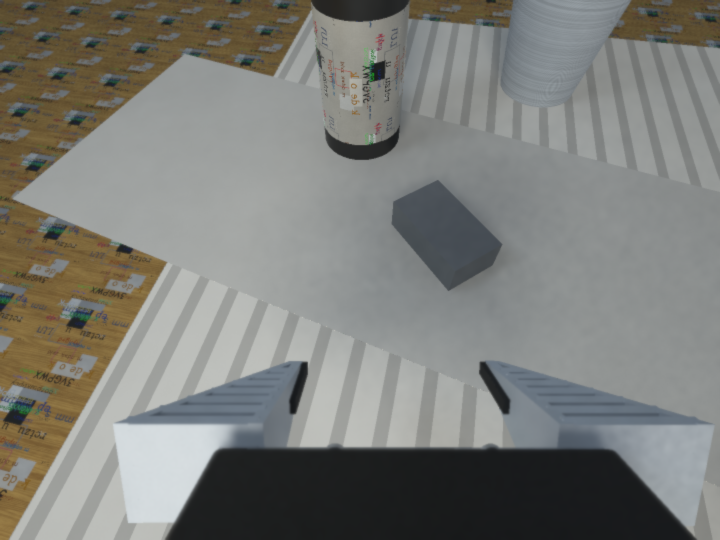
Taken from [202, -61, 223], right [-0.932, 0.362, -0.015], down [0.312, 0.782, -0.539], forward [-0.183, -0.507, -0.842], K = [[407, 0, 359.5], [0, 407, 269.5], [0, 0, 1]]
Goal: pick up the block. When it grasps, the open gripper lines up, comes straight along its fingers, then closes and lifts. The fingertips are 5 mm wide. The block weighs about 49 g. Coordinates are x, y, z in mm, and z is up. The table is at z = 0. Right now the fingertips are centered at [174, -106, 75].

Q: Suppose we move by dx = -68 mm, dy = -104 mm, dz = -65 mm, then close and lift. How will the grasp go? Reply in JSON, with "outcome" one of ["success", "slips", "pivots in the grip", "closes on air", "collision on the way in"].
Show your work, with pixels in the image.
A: Open fingertips: [370, 223] and [466, 223]
Their height above the table: 10 mm
Way in: a finger hits the block at [483, 230].
Answer: {"outcome": "collision on the way in"}
